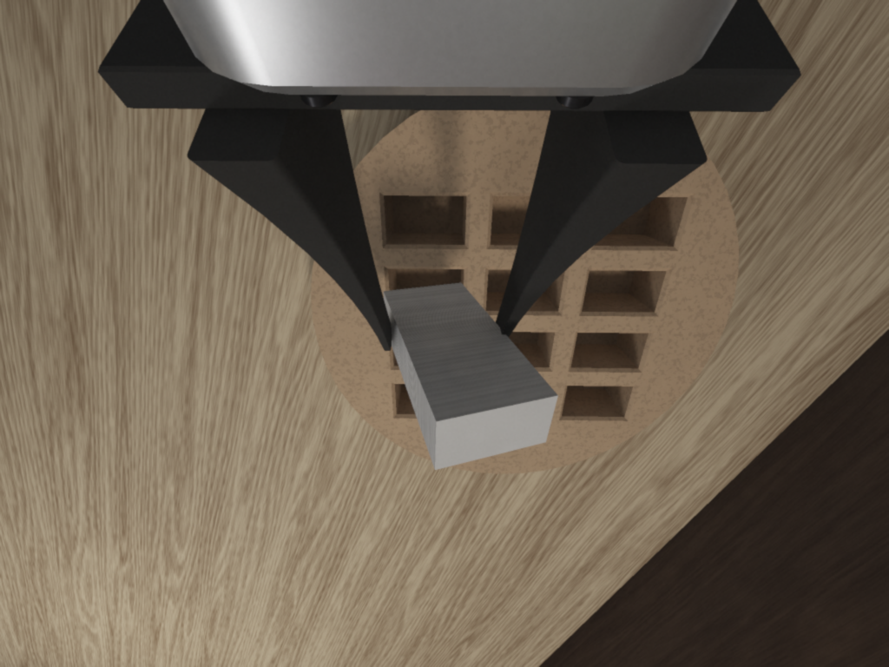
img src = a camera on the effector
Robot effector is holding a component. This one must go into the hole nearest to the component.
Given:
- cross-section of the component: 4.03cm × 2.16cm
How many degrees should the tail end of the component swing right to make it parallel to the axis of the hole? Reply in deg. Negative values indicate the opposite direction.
-19

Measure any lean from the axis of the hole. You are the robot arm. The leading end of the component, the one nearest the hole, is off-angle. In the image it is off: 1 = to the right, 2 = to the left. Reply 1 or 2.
2

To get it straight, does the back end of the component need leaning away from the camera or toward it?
Toward the camera

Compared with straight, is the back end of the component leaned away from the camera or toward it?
Away from the camera

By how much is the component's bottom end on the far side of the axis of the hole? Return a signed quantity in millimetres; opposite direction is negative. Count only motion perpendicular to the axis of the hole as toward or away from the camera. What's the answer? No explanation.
-3

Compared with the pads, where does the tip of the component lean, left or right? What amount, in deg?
18° left

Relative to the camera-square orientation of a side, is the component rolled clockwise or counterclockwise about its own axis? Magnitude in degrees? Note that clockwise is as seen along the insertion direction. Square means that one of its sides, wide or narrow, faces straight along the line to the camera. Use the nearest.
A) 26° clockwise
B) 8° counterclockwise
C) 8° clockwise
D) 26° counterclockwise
A
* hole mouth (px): (426, 291)
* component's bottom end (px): (423, 305)
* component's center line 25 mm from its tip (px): (437, 330)
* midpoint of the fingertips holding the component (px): (442, 340)
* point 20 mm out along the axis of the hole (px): (424, 303)
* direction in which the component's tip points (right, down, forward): [-0.30, -0.51, 0.81]
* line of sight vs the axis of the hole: 20°
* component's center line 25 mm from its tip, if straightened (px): (420, 326)
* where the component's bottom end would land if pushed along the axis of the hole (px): (426, 285)
